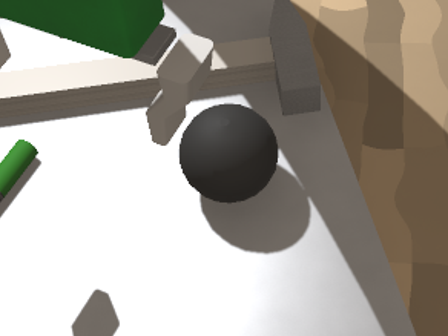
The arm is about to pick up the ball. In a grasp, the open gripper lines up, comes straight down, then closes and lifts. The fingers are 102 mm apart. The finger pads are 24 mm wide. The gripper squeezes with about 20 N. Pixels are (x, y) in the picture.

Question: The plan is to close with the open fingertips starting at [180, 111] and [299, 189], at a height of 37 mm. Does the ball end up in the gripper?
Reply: Yes.
